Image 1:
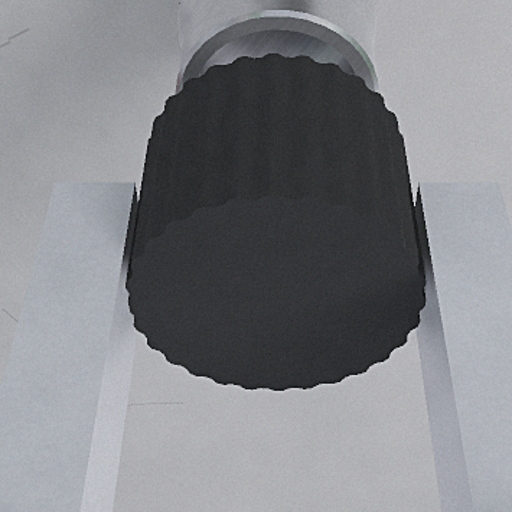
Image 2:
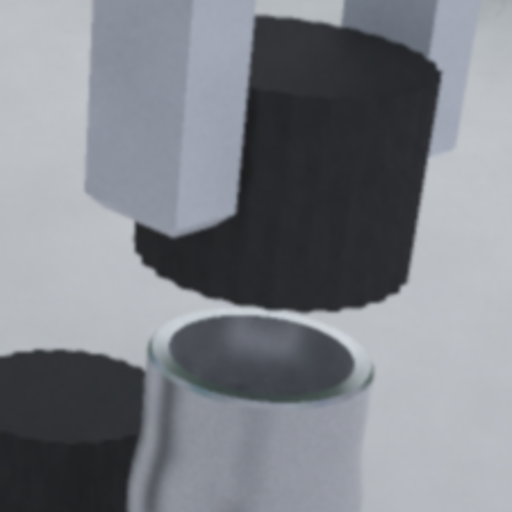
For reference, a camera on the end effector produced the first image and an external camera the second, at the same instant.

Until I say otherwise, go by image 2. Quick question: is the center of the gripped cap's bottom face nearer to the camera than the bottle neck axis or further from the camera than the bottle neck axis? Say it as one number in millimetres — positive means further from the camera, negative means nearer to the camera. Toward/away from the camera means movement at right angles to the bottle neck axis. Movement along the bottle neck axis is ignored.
-0.1
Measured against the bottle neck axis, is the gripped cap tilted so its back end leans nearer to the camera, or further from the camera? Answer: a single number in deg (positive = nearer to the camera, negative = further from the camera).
0
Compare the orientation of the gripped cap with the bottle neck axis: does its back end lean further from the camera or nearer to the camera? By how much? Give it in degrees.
0°
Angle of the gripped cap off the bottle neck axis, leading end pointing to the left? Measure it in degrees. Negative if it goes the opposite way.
0
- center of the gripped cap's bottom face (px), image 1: (276, 162)
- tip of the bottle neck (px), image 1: (277, 102)
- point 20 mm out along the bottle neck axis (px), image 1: (277, 177)
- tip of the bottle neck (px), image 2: (262, 353)
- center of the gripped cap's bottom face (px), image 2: (272, 256)
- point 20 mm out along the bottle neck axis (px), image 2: (275, 232)
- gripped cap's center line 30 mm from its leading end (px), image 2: (295, 57)
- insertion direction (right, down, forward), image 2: [-0.12, 0.84, 0.53]
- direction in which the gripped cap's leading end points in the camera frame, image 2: [-0.13, 0.84, 0.53]
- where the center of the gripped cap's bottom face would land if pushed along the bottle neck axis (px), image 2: (261, 353)
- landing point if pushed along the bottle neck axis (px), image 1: (276, 102)
